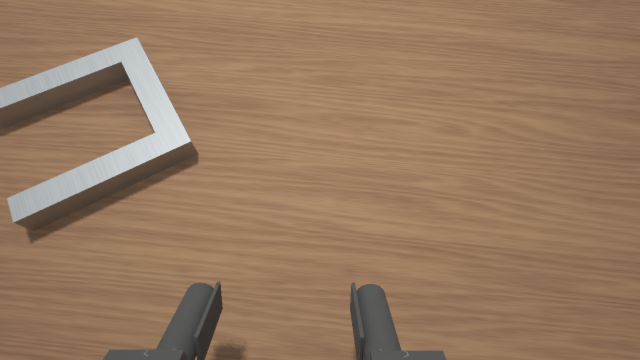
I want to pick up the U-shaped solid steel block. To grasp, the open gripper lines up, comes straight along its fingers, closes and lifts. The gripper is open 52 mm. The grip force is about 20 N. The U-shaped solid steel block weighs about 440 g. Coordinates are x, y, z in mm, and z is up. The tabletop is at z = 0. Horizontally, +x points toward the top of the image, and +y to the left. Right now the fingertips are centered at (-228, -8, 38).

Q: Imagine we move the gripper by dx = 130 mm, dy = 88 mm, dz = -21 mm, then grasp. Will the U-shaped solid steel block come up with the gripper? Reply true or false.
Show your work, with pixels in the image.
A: Open fingertips: (107, 75) and (194, 76)
Their height above the table: 17 mm
Way in: clear.
The fingers overlap it by 3 mm from their tips.
They meet a corner or a slope.
That's too steep for friction to hold.
Answer: false

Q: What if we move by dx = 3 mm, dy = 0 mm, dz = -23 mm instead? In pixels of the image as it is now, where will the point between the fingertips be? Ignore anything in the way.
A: (289, 295)
